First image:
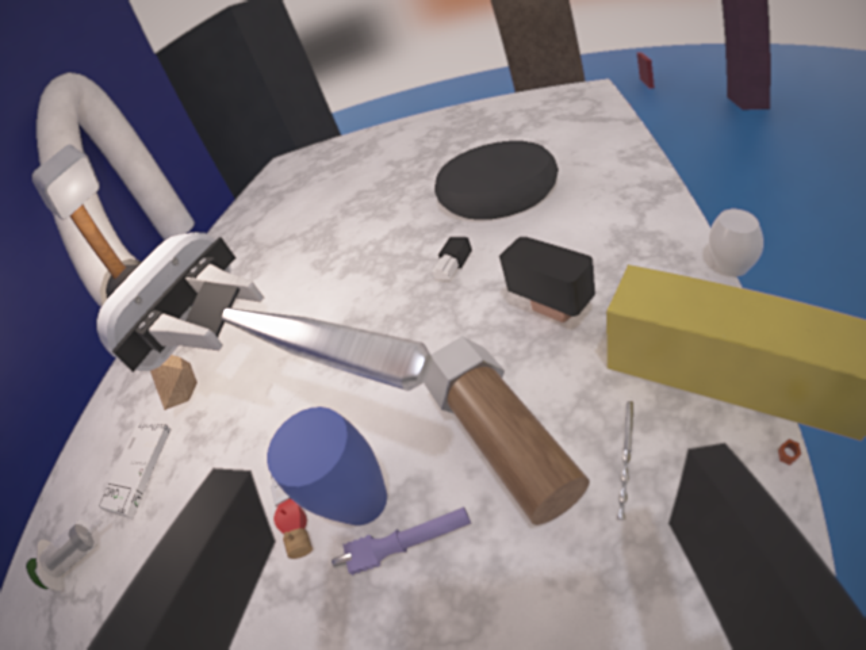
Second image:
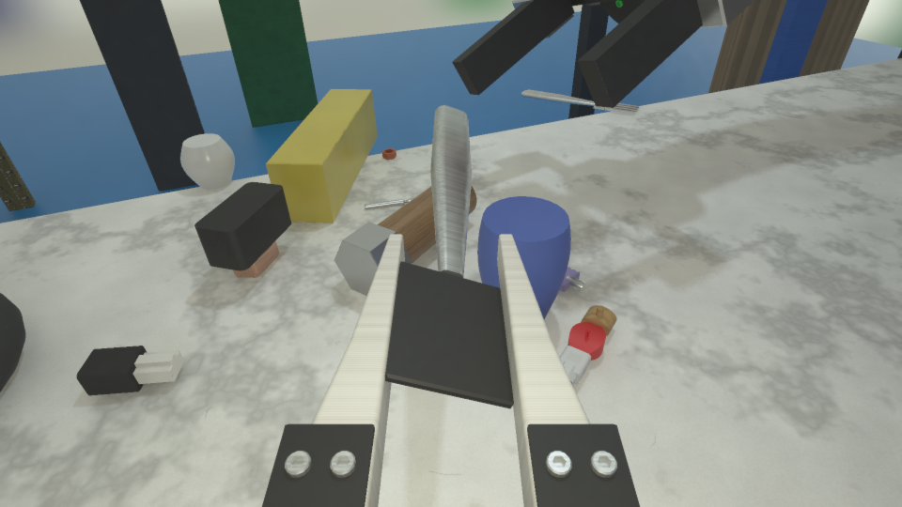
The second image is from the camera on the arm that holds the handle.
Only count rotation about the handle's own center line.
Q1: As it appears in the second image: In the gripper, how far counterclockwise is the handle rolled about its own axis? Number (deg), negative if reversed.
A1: -19
